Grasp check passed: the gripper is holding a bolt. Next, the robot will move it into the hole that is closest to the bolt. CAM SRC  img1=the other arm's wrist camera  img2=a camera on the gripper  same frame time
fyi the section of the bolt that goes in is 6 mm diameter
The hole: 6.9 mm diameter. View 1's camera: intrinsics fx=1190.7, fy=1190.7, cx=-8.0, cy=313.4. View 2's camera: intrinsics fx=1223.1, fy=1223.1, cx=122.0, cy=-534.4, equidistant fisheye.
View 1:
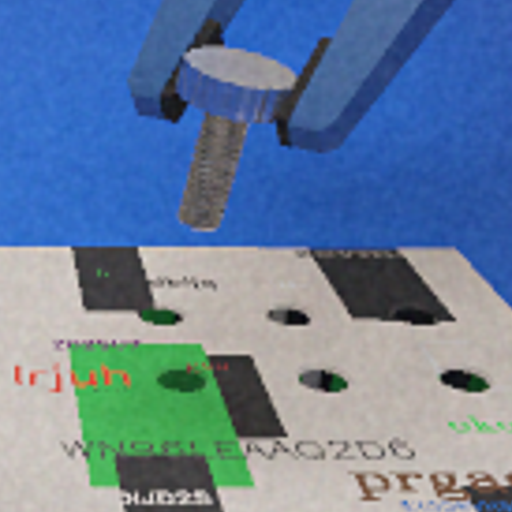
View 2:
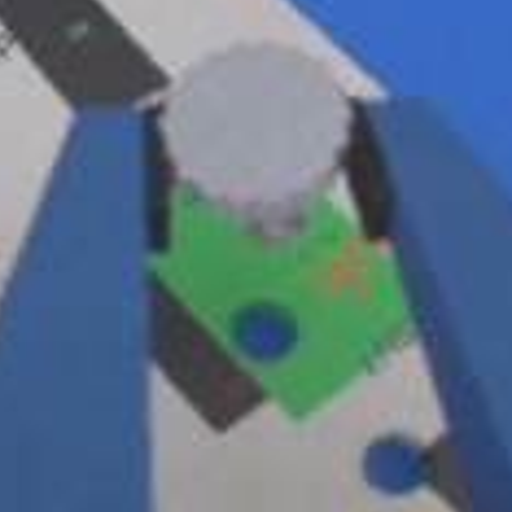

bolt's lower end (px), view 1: (198, 221)
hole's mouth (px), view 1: (182, 377)
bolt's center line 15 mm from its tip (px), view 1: (227, 116)
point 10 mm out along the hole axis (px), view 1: (188, 315)
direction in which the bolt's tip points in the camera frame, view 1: [-0.15, 0.84, 0.52]
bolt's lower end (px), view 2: (274, 219)
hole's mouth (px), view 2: (265, 329)
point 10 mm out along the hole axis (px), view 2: (275, 300)
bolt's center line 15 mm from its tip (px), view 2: (261, 153)
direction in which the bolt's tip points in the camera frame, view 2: [0.17, 0.83, 0.53]
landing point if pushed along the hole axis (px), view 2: (250, 307)
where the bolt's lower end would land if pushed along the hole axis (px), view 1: (182, 388)
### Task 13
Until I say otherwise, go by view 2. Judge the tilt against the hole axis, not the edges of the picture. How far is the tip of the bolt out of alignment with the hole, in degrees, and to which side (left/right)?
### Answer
9 degrees, right
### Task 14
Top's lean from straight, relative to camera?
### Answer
4° toward the camera.
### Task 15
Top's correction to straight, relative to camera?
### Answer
4° away from the camera.
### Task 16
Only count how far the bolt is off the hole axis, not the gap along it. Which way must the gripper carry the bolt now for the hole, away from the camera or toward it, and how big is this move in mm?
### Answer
Toward the camera, 2 mm.
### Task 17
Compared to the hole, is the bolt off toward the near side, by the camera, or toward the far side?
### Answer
Toward the far side, 2 mm.
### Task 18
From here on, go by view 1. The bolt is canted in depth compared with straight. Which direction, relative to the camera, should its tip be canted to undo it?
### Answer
Toward the camera
